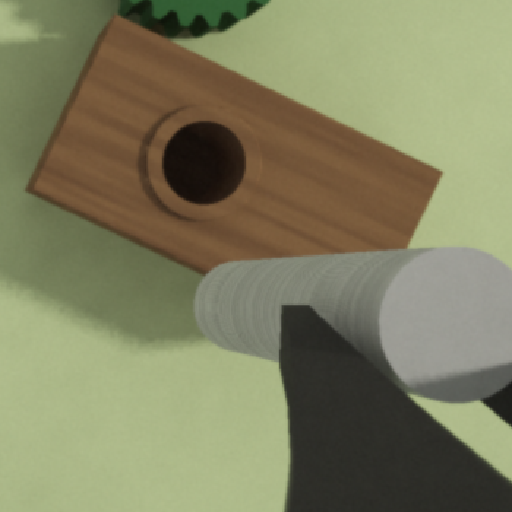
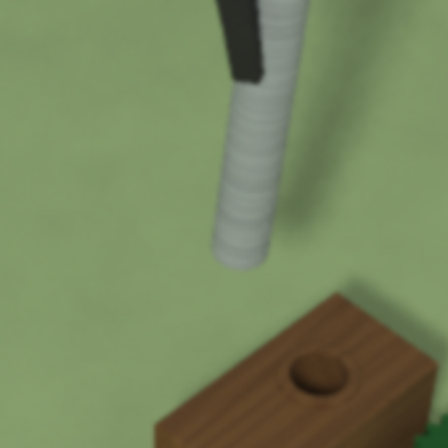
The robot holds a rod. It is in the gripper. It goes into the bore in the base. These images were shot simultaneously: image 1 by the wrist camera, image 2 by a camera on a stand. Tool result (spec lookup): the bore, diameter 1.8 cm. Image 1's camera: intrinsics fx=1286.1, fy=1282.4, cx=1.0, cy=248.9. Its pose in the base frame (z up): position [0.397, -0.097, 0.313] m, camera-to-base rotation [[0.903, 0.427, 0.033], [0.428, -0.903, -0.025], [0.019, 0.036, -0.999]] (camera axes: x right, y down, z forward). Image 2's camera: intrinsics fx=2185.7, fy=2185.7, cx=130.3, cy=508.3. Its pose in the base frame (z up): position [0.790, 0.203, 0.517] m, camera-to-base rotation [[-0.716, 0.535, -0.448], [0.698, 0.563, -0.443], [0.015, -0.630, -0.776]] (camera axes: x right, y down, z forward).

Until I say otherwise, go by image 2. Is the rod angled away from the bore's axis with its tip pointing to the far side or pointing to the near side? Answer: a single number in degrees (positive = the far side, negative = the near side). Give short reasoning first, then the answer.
If it were straight, the rod would be seen about 46° from end-on
It's seen about 44° from end-on
Its tail end leans 46 - 44 = 2° to the near side, so its tip points to the far side
So: 2

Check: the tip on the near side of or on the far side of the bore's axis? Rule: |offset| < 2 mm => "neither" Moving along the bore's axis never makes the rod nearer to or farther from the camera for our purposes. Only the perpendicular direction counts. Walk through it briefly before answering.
Tip at (239, 248), bore at (319, 373)
Gap along the axis ≈ 41.1 mm
Pushed straight in, it lands at (232, 347)
Its miss has a component of 18.0 px to the far side
Scale that way ≈ 2.45 px/mm
Offset = 18.0 / 2.45 = 7.3 mm
So: Far side

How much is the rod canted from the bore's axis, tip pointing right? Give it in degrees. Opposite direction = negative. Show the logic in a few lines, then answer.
Tip at (239, 248)
50 mm back along its center line: (259, 119)
If it were straight, that would be at (249, 113)
The difference has a component of 9.9 px right
At about 3.74 px/mm, that's 9.9 / 3.74 = 2.6 mm
Its tail end leans asin(2.6 / 50) = 3° that way, so its tip points left
So: -3

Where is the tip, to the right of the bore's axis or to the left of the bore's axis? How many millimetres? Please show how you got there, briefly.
Tip at (239, 248), bore at (319, 373)
Gap along the axis ≈ 41.1 mm
Pushed straight in, it lands at (232, 347)
Its miss has a component of 88.7 px left
Scale that way ≈ 3.36 px/mm
Offset = 88.7 / 3.36 = 26.4 mm
So: Left, 26.4 mm
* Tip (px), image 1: (238, 306)
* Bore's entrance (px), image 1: (204, 163)
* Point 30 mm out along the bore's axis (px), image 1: (232, 158)
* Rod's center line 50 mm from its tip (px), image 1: (318, 313)
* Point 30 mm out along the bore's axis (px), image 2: (327, 302)
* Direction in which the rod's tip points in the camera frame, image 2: [-0.06, 0.59, 0.80]
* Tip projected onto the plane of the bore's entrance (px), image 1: (199, 290)

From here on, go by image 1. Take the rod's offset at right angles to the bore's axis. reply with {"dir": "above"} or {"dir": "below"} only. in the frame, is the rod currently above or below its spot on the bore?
{"dir": "below"}
